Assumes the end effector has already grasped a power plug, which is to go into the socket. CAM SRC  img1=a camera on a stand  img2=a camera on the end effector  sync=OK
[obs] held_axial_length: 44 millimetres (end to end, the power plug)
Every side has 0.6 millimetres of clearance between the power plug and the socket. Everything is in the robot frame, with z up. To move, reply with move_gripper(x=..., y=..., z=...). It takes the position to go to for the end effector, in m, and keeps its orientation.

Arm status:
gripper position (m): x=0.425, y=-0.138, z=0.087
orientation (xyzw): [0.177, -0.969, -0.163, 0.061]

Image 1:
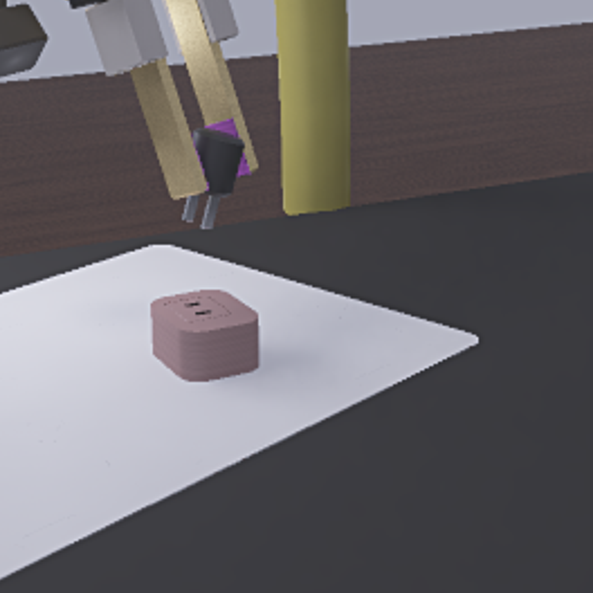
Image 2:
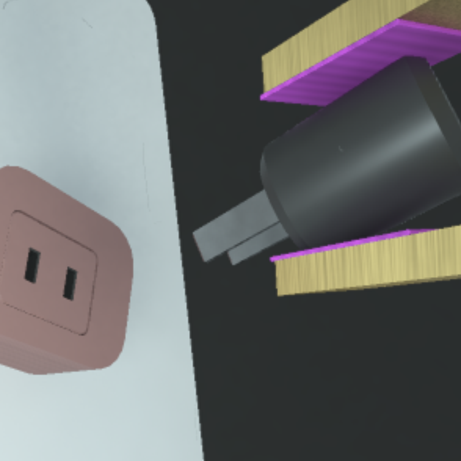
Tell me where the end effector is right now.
x=0.425, y=-0.138, z=0.087
